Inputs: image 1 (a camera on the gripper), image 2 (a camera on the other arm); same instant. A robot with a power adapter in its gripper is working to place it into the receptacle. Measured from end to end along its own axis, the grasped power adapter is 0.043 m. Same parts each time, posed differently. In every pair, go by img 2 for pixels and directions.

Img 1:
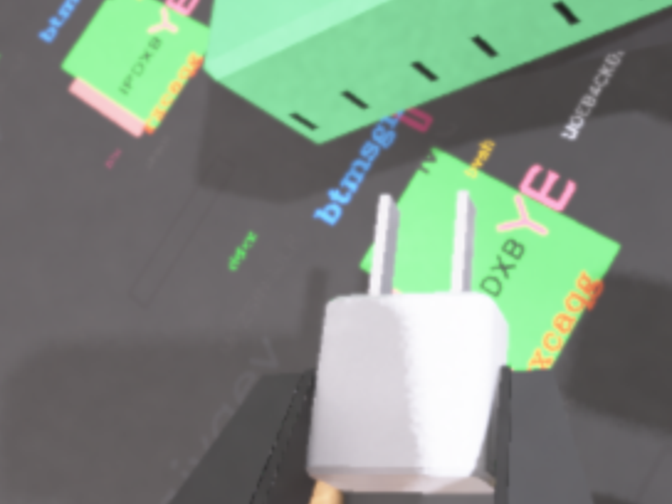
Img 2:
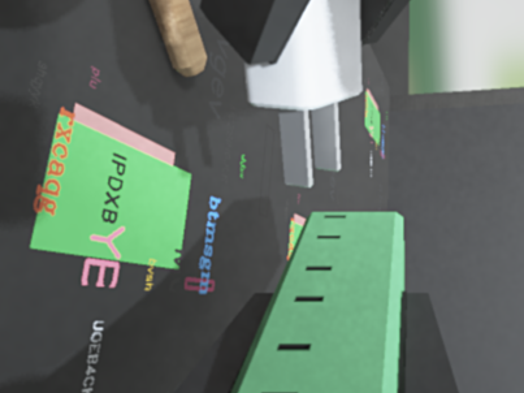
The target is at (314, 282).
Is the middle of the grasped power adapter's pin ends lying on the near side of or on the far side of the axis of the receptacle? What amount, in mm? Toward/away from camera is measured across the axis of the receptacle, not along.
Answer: 4 mm to the far side
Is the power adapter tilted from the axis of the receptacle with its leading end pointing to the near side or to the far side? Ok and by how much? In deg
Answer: 4.6 deg to the near side
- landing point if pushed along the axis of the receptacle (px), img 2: (322, 273)

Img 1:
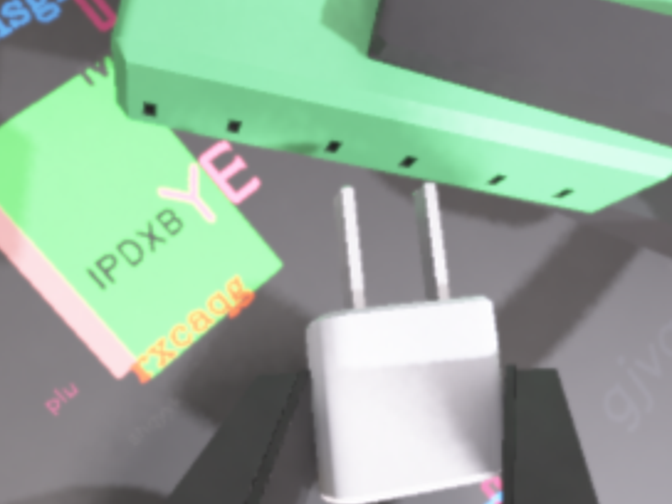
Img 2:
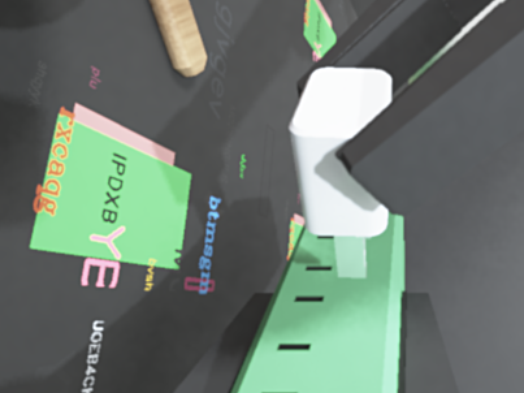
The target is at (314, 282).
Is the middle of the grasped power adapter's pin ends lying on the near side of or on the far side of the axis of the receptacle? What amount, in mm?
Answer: 3 mm to the near side
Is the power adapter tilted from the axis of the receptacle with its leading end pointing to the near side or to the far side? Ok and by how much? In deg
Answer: 14.2 deg to the far side
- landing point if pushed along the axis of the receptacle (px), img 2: (357, 284)

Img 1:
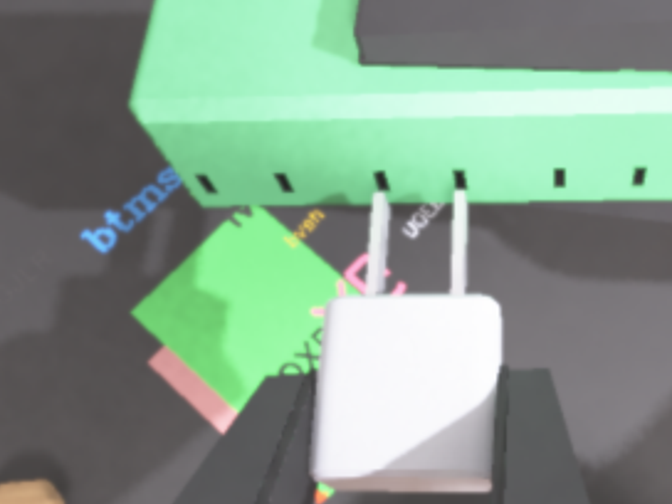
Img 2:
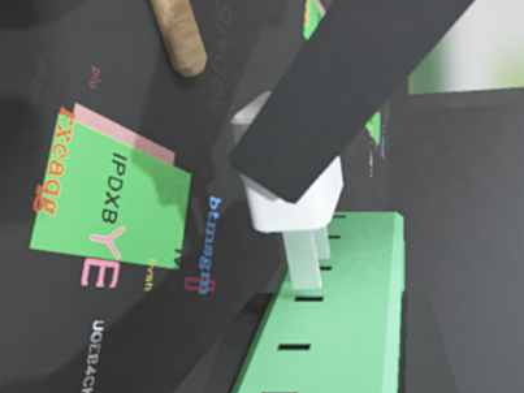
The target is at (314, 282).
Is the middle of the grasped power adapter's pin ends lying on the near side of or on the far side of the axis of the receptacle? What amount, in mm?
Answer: 0 mm
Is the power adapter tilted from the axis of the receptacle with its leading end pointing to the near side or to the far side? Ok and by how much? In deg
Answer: 1.4 deg to the near side
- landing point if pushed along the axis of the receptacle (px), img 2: (314, 283)
